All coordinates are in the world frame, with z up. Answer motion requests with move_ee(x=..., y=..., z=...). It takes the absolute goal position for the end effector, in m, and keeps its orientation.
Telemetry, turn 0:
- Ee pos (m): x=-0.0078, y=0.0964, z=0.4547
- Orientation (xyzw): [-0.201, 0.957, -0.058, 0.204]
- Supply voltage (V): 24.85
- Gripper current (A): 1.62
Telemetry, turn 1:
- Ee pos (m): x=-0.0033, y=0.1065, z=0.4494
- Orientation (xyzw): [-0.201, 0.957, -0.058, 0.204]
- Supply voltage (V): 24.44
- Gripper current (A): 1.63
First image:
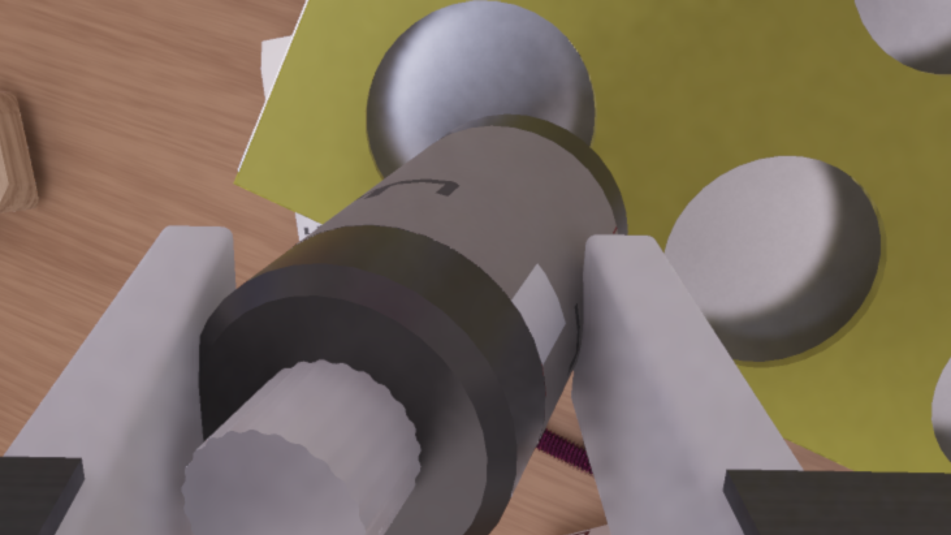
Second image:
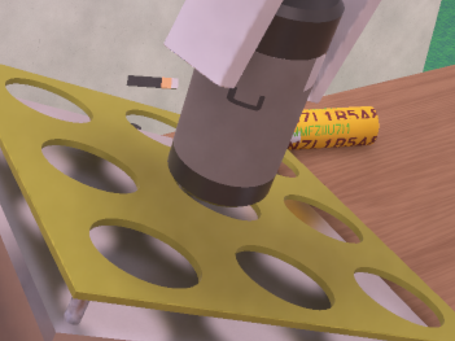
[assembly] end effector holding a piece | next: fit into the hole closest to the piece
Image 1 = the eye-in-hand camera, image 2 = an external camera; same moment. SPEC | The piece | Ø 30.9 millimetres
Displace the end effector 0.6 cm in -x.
move_ee(x=-0.0093, y=0.1065, z=0.4494)
